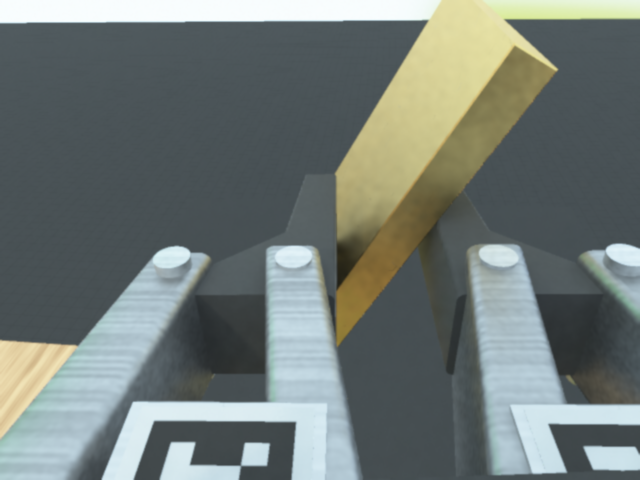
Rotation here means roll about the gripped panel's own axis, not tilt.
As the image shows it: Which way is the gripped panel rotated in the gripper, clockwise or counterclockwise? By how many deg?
29° clockwise
